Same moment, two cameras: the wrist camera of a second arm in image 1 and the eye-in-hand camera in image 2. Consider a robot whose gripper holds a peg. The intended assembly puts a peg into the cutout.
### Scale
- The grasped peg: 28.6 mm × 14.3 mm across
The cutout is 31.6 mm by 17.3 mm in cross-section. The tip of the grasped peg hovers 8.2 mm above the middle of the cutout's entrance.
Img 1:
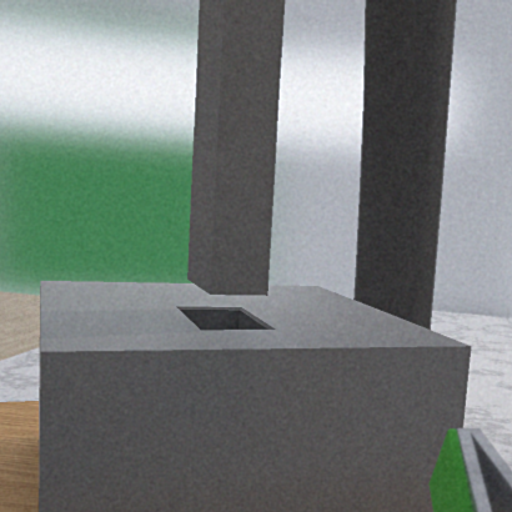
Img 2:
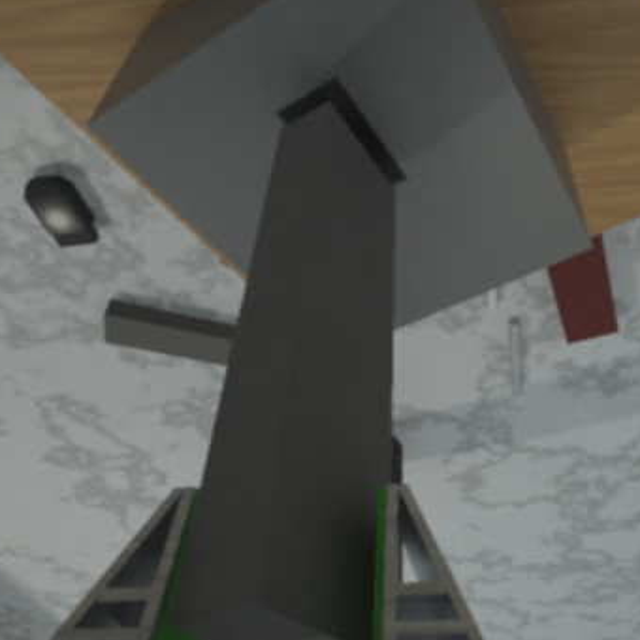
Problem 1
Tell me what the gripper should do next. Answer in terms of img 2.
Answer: It's lined up and straight, so slide it straight in.

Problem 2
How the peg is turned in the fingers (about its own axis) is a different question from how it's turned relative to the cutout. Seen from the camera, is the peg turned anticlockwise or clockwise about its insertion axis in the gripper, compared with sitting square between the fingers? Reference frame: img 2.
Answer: Anticlockwise

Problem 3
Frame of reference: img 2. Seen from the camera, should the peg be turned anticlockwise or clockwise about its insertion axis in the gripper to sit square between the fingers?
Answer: Clockwise
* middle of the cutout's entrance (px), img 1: [223, 317]
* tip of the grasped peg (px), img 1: [225, 287]
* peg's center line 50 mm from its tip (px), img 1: [235, 87]
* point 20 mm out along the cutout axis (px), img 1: [226, 240]
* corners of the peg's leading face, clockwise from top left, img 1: [187, 279], [237, 280], [267, 295], [210, 294]
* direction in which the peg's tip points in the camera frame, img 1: [-0.07, 0.99, 0.14]
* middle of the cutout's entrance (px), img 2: [344, 147]
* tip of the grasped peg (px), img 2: [340, 161]
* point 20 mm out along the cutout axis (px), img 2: [339, 193]
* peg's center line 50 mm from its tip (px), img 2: [324, 304]
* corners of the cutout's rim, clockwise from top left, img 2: [278, 113], [335, 78], [405, 178], [352, 205]
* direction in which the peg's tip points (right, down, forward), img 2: [-0.03, -0.77, 0.64]
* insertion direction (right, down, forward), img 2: [-0.03, -0.76, 0.64]
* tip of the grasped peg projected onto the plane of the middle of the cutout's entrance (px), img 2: [342, 143]
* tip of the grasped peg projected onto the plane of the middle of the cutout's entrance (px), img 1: [223, 318]
